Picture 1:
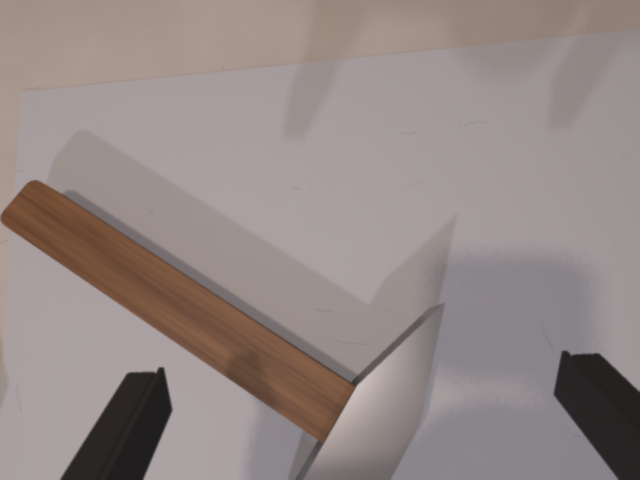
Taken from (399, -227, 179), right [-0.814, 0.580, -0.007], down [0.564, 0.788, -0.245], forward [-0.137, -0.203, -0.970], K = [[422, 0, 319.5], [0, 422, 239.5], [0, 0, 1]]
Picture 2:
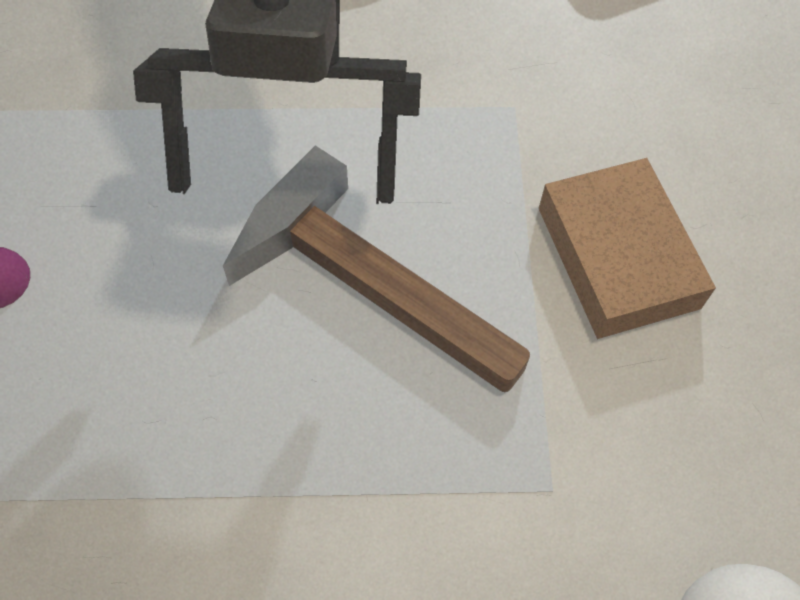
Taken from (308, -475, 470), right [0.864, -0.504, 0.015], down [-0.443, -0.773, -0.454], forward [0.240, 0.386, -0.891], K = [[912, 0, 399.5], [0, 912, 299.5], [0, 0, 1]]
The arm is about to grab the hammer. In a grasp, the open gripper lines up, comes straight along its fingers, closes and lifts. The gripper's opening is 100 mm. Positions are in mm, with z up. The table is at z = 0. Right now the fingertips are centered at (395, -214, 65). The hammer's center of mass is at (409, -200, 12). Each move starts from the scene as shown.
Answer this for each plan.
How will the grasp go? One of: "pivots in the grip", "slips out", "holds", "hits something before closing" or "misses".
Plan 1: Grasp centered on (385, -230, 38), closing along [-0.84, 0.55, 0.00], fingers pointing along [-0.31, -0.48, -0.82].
misses
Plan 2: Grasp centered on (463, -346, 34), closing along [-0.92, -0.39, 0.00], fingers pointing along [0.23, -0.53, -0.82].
misses
